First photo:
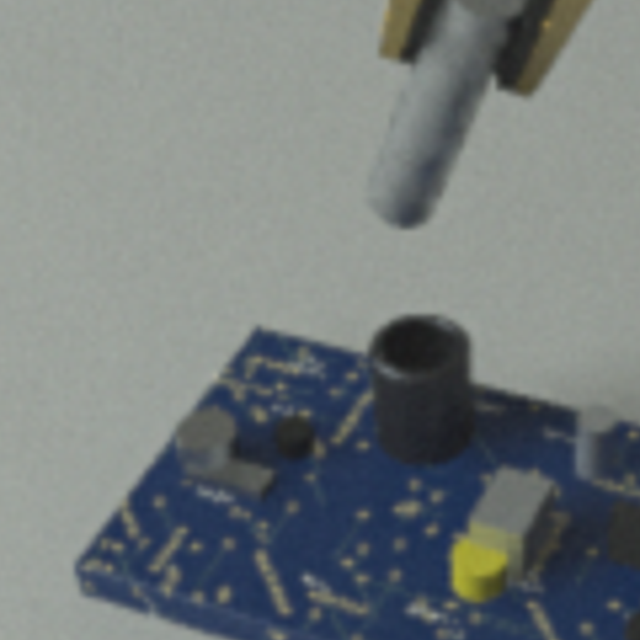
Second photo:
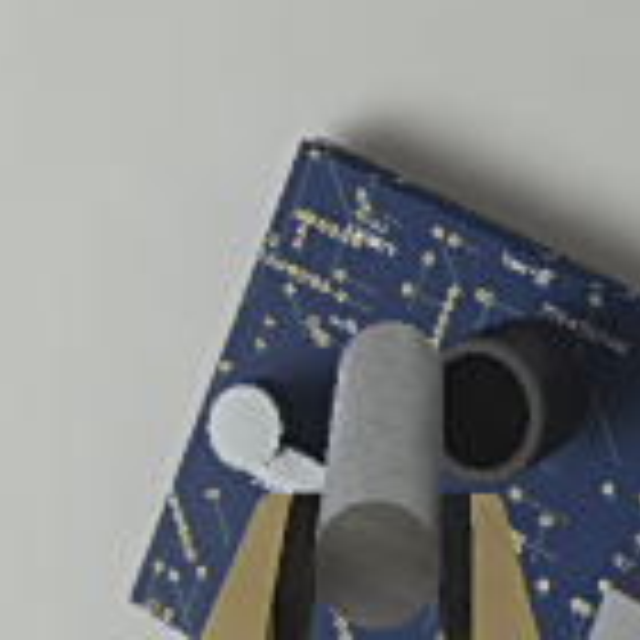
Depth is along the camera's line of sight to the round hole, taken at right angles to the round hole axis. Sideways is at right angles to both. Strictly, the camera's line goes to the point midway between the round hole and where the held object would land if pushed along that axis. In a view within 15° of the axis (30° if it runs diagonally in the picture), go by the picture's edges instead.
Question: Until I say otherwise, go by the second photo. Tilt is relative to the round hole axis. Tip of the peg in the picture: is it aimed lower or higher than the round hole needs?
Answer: higher
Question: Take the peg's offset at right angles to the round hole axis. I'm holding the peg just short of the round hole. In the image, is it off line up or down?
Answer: up
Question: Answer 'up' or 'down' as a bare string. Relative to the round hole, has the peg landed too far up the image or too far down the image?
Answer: up
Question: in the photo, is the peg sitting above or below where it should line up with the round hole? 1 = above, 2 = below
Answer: 1
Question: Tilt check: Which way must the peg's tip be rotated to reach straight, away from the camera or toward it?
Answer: The tip must be rotated 12° toward the camera.
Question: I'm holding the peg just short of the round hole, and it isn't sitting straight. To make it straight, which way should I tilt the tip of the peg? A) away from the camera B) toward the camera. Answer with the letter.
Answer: B
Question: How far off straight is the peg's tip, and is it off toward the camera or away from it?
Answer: 12°, away from the camera
